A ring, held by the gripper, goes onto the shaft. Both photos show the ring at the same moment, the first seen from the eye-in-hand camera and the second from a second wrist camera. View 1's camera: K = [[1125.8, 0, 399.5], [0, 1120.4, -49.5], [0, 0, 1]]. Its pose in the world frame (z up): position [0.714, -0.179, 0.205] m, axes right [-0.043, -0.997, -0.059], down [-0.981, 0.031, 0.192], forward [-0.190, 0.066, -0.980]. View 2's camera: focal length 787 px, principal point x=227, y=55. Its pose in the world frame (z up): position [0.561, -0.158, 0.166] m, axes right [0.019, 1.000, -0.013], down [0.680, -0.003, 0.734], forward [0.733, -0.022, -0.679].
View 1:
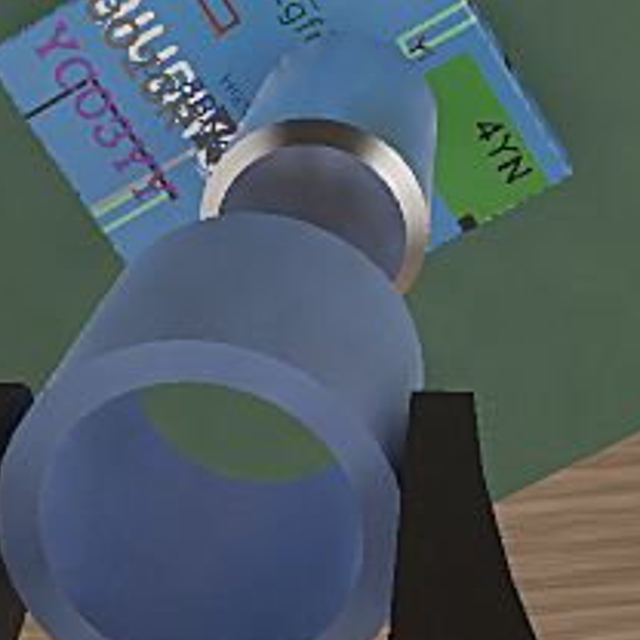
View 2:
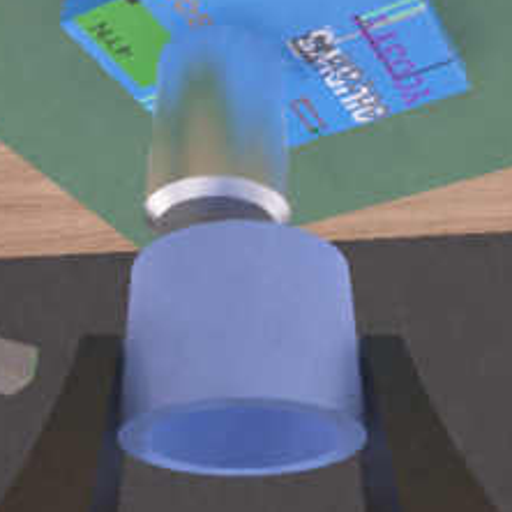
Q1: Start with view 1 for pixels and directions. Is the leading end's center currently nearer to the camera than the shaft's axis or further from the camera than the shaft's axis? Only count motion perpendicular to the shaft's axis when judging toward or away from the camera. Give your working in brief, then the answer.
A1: View 1: leading end at x=258, y=366, shaft at x=310, y=235
View 2: leading end at x=240, y=274, shaft at x=216, y=229
Let g be the gap along the axis, d the offset away from view 1's camera, and s the offset to the right in view 1
s ≈ -1.0 mm
In view 1 it looks 12.0 mm out along the axis: 0.45 g + 0.89 d + 0.01 s = 12.0
In view 2 it looks 6.0 mm out along the axis: 0.86 g - 0.48 d - 0.15 s = 6.0
Solving: g = 11.2 mm, d = 7.8 mm
Final answer: Further

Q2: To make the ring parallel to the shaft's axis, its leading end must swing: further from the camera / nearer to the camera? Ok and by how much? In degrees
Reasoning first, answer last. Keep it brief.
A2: Leading end at x=258, y=366
20 mm back along its center line: x=202, y=520
If it were straight, that would be at x=206, y=522
The difference has a component of 0.7 px nearer to the camera
At about 12.31 px/mm, that's 0.7 / 12.31 = 0.1 mm
Its tail end leans asin(0.1 / 20) = 0° that way
Final answer: 0°

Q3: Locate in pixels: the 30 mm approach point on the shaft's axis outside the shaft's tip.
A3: x=252, y=423

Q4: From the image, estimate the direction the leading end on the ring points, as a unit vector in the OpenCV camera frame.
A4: [0.07, -0.18, 0.98]

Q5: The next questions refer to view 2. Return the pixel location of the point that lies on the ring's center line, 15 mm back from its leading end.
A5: x=241, y=388

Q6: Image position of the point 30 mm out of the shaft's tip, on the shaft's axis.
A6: x=211, y=439

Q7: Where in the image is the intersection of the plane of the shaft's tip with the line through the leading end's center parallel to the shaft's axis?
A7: x=240, y=203

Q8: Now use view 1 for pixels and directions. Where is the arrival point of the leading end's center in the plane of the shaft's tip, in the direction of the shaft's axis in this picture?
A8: x=278, y=303
